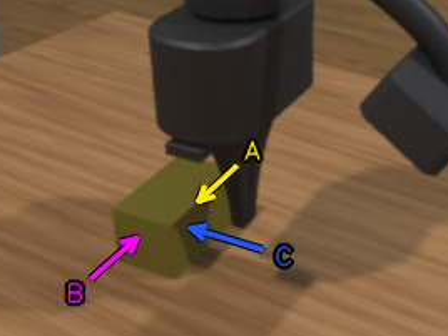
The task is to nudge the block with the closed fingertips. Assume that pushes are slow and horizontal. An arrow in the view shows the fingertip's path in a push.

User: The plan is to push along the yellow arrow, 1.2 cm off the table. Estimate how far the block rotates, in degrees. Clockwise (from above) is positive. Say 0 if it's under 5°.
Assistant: 0
